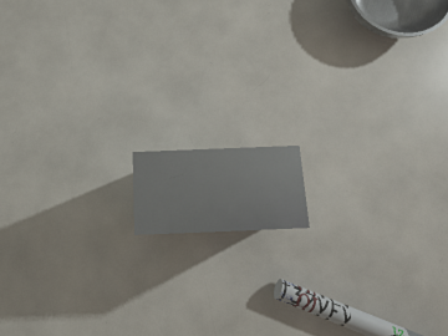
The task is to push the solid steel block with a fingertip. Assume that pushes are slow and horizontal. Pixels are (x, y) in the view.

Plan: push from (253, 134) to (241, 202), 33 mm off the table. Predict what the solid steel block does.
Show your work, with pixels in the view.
In the view, it goes mostly down.
The center of mass is at (210, 193).
The push's line passes right of the center of mass.
Pushing down, right of the center of mass, turns it clockwise.
Answer: It slides, and turns clockwise by about 35° (seen from above).
